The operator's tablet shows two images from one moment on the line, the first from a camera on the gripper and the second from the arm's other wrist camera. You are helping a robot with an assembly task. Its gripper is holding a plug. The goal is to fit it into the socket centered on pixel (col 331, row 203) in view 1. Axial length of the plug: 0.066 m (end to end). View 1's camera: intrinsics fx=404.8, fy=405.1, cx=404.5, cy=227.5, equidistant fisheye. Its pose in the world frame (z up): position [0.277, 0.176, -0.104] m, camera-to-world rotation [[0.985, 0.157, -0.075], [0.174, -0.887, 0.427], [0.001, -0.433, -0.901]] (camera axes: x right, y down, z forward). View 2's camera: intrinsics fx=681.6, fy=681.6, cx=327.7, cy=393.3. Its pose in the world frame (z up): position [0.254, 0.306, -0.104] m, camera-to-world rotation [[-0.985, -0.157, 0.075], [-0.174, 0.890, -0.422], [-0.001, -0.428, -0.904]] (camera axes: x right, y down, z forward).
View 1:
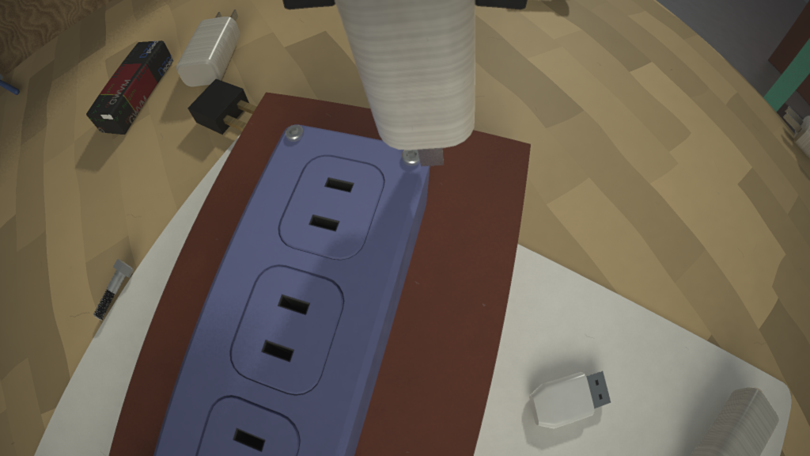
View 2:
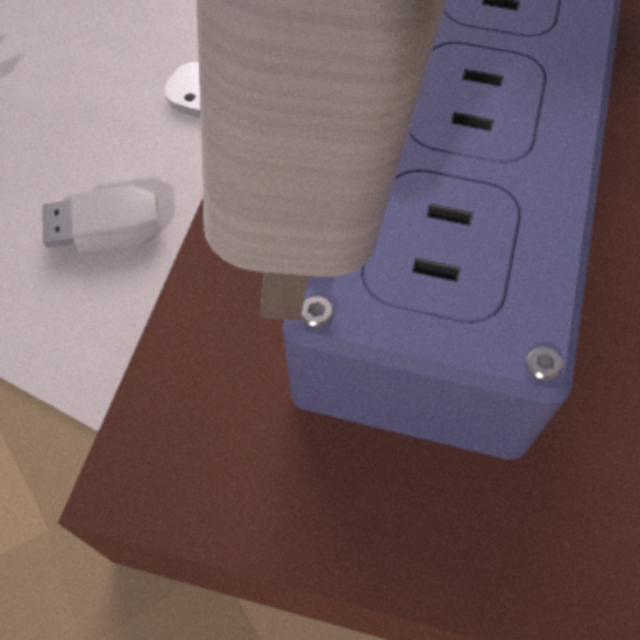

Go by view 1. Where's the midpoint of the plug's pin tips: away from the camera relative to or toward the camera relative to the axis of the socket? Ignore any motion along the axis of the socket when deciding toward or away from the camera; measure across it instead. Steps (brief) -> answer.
View 1: tip at (431, 144), socket at (331, 203)
View 2: tip at (281, 284), socket at (443, 241)
Let g be the gap along the axis, d the offset away from view 1's camera, and s the offset to the right in view 1
s ≈ 29.5 mm
In view 1 it looks 7.2 mm out along the axis: 0.51 g + 0.83 d - 0.22 s = 7.2
In view 2 it looks -11.7 mm out along the axis: 0.63 g - 0.73 d - 0.28 s = -11.7
Solving: g = 8.0 mm, d = 11.6 mm
Answer: away

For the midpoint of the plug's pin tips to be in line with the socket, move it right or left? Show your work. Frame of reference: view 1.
Tip at (431, 144), socket at (331, 203)
Gap along the axis ≈ 7.8 mm
Pushed straight in, it lands at (430, 160)
Its miss has a component of 102.4 px right
Scale that way ≈ 3.47 px/mm
Offset = 102.4 / 3.47 = 29.5 mm
Answer: left

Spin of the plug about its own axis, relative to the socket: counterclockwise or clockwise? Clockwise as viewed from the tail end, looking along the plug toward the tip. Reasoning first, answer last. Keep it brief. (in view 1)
Across its tip, its midline runs from (420, 145) to (442, 144)
Matched to the socket, that would run from (420, 143) to (442, 146)
So it's rolled about 15° counterclockwise
Answer: counterclockwise

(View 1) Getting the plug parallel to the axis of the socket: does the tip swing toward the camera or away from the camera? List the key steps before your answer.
Tip at (431, 144)
30 mm back along its center line: (420, 71)
If it were straight, that would be at (438, 64)
The difference has a component of 4.8 px toward the camera
At about 2.99 px/mm, that's 4.8 / 2.99 = 1.6 mm
Its tail end leans asin(1.6 / 30) = 3° that way, so its tip points away from the camera
Answer: toward

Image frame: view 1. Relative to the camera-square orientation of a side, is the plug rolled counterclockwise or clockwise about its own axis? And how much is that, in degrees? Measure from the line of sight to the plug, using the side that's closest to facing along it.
clockwise, 4 degrees

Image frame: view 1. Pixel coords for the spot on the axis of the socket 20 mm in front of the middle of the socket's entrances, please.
(318, 162)

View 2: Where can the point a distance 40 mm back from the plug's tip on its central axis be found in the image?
(308, 56)

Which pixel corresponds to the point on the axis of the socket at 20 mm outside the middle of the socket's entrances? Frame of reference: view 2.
(462, 159)

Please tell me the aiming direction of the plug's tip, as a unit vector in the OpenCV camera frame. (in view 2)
[-0.13, 0.48, 0.86]

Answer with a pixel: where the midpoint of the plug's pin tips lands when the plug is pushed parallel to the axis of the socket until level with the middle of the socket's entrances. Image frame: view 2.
(284, 310)

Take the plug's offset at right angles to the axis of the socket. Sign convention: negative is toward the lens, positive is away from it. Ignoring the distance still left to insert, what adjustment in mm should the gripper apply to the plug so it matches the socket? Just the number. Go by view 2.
17.0
